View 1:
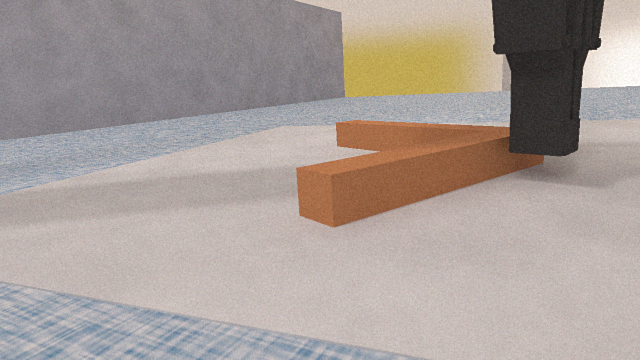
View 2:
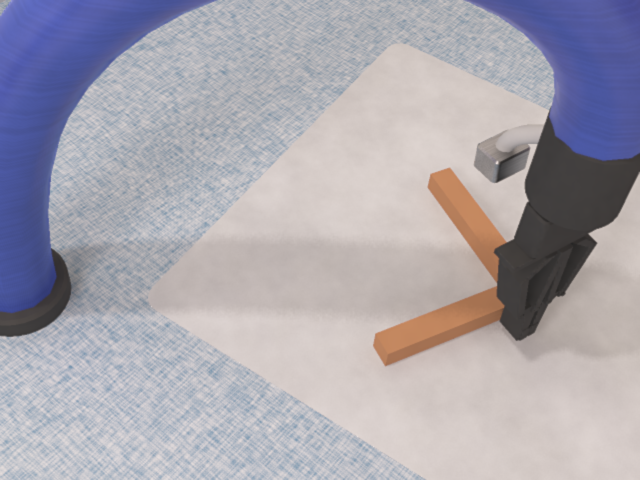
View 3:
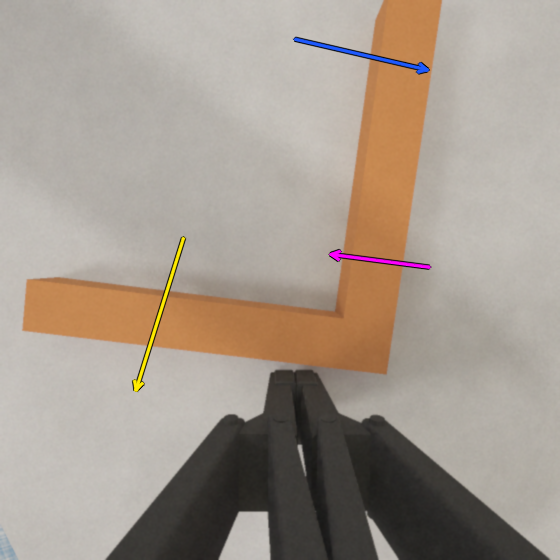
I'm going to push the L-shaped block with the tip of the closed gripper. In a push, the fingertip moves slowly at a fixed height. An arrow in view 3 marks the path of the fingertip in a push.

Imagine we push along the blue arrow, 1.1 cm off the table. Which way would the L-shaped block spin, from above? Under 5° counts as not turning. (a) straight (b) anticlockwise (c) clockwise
c
